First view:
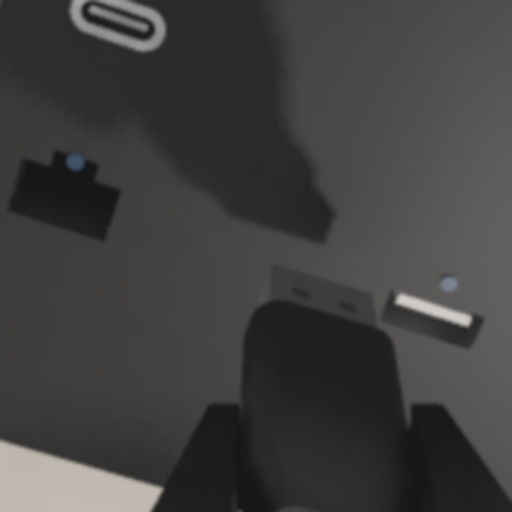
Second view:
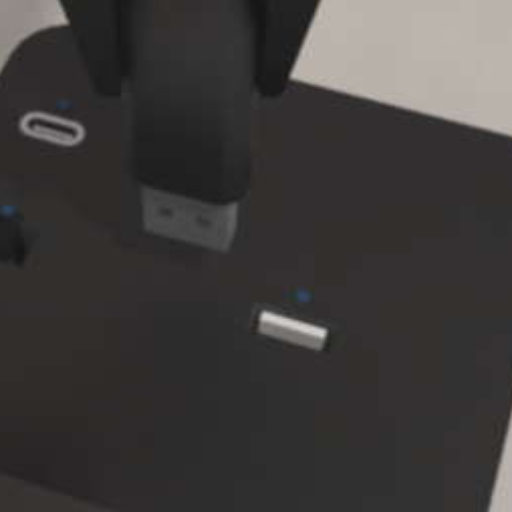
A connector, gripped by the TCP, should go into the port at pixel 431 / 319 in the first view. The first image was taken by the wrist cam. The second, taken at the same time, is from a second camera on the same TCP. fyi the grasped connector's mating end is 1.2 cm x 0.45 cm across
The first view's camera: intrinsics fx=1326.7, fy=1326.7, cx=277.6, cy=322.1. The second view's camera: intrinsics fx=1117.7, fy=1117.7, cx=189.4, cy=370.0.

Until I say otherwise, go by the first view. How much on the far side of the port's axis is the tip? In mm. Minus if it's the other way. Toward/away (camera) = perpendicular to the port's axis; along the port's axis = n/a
-11
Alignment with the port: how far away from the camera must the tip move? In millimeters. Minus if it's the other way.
11
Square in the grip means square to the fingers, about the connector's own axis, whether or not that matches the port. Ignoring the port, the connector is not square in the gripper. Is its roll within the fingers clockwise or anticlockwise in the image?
Clockwise
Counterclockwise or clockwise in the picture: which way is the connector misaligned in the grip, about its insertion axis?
clockwise
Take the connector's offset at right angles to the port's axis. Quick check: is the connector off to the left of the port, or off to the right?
It's off to the left.
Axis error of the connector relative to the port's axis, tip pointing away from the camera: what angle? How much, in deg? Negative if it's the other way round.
0.0
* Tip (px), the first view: (316, 294)
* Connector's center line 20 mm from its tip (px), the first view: (321, 381)
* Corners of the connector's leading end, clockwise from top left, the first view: (271, 262), (373, 293), (359, 326), (259, 296)
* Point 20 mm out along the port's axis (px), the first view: (450, 400)
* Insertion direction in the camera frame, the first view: [0.00, -0.45, 0.89]
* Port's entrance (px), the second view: (291, 326)
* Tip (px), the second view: (189, 229)
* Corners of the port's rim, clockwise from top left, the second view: (256, 301), (338, 325), (328, 353), (245, 328)
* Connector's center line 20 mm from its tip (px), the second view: (189, 132)
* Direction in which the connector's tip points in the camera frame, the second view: [0.00, 0.48, 0.87]
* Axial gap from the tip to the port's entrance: 12 mm
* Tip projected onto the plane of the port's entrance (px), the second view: (189, 275)
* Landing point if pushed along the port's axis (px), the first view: (313, 253)
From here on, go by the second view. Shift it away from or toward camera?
Toward
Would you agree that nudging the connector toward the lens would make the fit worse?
No
